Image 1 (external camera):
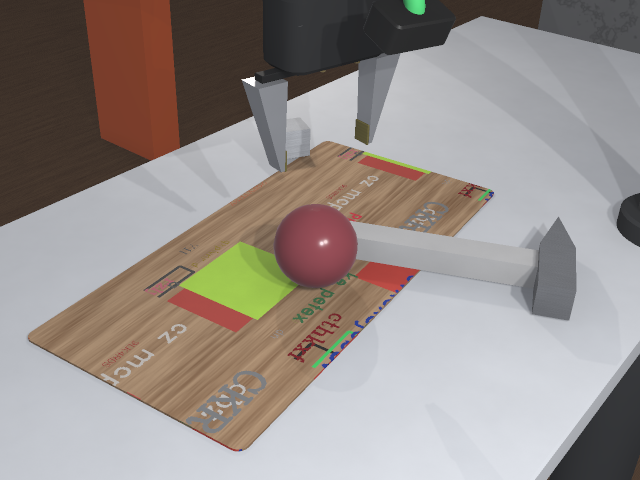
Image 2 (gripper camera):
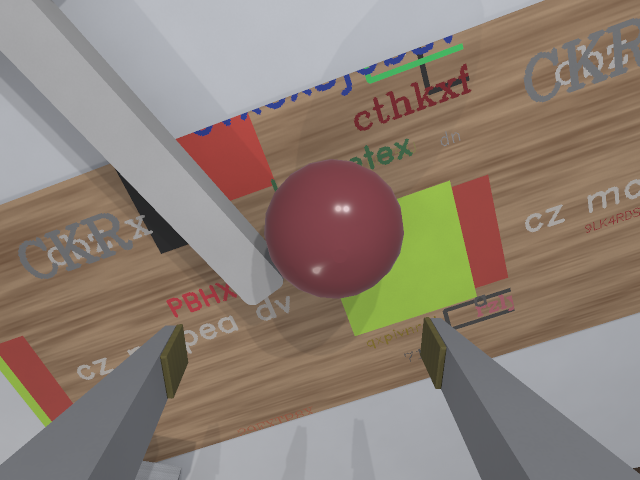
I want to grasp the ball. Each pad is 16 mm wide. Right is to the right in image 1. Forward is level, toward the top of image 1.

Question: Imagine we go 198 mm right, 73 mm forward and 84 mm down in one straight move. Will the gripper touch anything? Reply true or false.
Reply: false
